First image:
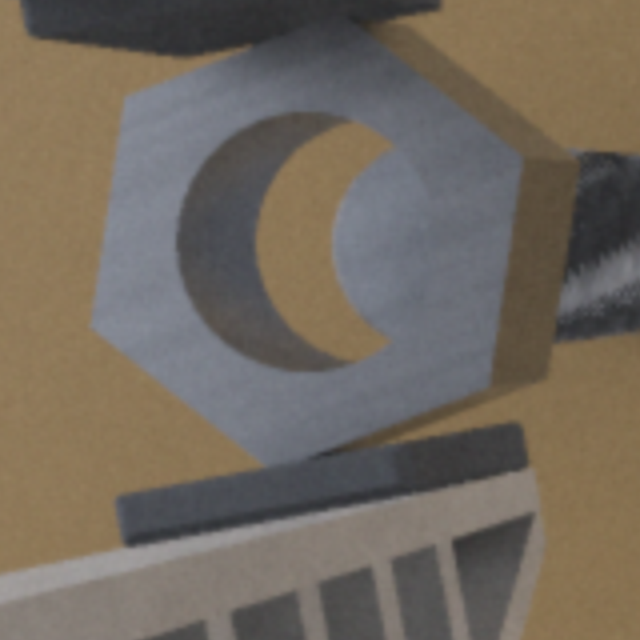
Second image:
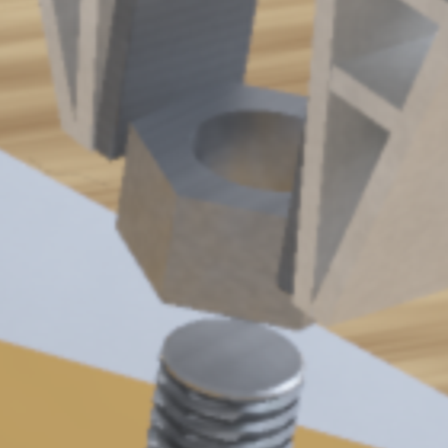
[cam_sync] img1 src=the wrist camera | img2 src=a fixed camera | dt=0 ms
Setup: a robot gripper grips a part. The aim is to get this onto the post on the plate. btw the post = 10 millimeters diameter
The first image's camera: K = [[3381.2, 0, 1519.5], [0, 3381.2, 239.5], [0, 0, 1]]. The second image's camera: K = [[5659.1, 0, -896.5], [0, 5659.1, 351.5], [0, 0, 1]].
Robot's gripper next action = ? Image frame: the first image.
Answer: It's lined up and straight, so guide it straight on.
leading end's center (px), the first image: [378, 241]
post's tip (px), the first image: [437, 244]
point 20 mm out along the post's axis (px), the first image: [271, 245]
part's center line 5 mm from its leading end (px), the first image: [337, 242]
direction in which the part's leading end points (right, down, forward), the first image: [0.00, 0.00, 1.00]
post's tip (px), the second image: [234, 354]
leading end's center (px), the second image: [251, 259]
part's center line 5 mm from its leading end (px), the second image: [262, 195]
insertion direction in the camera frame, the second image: [-0.03, 0.84, 0.55]
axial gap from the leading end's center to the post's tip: 8 mm
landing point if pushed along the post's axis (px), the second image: [235, 355]
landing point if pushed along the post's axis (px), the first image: [436, 241]
